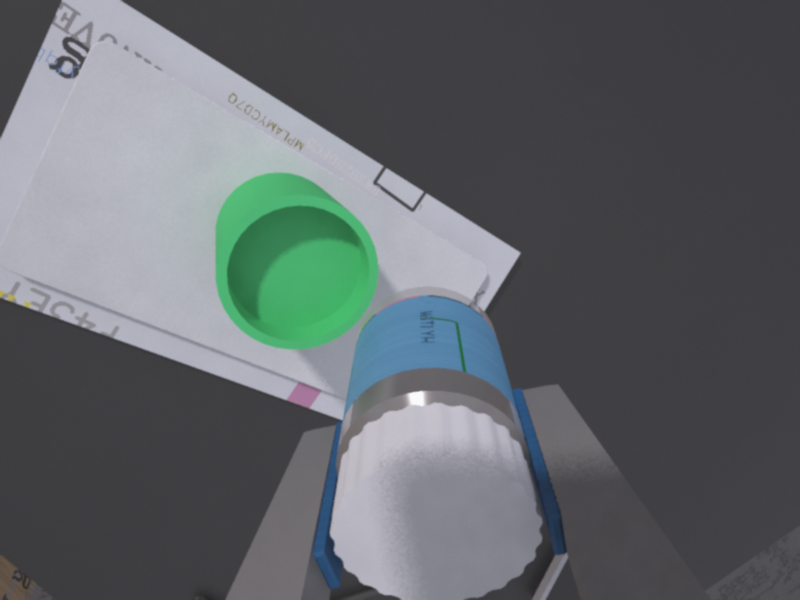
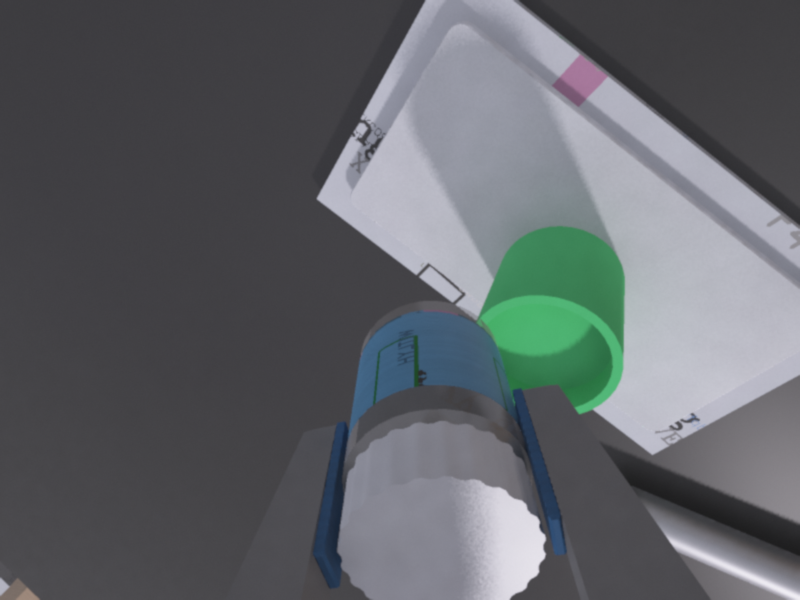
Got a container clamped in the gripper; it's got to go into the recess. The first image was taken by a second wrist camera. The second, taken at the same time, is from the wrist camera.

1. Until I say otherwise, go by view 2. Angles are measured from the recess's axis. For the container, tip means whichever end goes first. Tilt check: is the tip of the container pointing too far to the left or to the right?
left
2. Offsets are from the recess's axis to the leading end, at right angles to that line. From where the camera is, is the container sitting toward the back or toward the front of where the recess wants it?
front
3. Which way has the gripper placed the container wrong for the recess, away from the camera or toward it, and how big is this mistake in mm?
Toward the camera, 8.1 mm.
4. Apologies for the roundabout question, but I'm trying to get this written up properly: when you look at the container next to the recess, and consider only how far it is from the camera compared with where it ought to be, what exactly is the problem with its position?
It's too close to the camera
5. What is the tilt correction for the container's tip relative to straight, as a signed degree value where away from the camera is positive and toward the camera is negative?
-10°
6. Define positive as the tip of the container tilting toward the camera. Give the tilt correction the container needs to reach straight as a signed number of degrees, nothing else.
10
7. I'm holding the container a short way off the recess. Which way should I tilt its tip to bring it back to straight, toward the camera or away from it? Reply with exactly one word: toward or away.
toward
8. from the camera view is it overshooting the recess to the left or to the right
to the left
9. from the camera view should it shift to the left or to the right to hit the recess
to the right
